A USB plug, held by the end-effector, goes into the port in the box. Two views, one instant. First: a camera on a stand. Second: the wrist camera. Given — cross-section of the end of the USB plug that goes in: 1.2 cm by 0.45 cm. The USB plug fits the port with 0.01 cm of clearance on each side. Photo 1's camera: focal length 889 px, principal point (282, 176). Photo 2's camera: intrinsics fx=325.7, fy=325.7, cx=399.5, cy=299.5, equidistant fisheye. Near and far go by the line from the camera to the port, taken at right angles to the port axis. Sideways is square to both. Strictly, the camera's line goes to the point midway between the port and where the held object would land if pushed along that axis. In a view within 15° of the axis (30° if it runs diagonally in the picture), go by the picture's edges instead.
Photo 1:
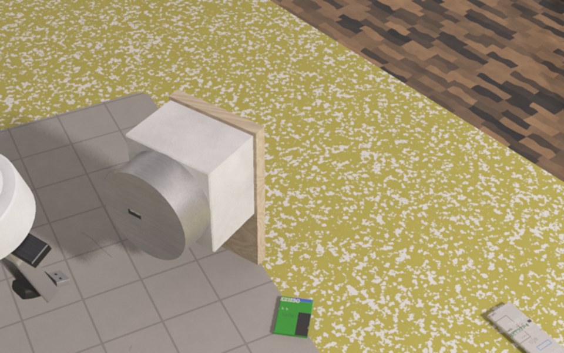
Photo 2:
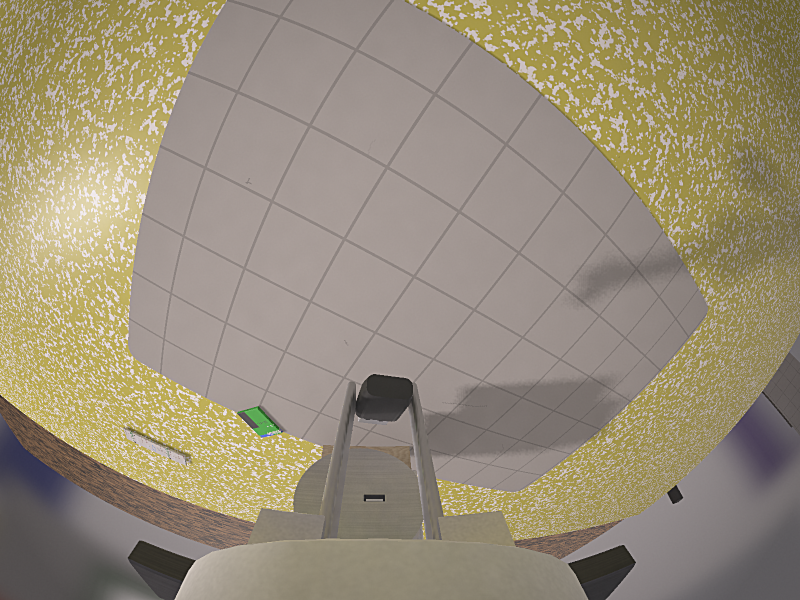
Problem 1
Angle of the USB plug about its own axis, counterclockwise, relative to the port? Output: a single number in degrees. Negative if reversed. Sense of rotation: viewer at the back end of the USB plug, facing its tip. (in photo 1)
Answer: -1
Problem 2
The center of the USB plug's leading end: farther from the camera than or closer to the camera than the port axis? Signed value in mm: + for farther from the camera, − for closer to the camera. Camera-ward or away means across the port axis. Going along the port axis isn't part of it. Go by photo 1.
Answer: 2.5
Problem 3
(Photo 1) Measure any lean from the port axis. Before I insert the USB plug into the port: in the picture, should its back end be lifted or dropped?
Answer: Dropped
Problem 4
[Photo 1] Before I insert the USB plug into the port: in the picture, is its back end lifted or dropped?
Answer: Lifted
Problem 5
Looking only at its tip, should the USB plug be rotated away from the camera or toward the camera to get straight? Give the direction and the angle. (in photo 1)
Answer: Toward the camera, 11°
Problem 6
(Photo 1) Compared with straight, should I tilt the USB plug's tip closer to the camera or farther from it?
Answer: Closer to the camera.
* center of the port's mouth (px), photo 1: (134, 214)
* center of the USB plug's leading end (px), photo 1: (64, 277)
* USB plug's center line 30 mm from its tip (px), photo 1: (26, 287)
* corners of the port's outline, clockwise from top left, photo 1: (127, 208), (140, 215), (141, 219), (128, 213)
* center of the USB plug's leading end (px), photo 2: (372, 418)
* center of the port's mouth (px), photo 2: (374, 498)
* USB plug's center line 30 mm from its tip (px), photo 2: (386, 393)
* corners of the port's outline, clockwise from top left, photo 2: (363, 494), (385, 494), (385, 501), (363, 501)
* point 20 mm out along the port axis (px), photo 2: (373, 482)
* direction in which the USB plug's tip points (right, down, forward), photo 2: [-0.23, 0.61, 0.76]
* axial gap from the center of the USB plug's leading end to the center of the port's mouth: 71.0 mm
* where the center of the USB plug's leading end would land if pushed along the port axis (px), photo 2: (374, 493)
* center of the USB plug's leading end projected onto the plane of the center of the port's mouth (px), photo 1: (134, 217)
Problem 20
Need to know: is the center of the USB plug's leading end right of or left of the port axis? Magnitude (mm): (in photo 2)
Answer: right, 0.2 mm
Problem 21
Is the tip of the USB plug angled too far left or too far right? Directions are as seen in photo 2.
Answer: Too far left
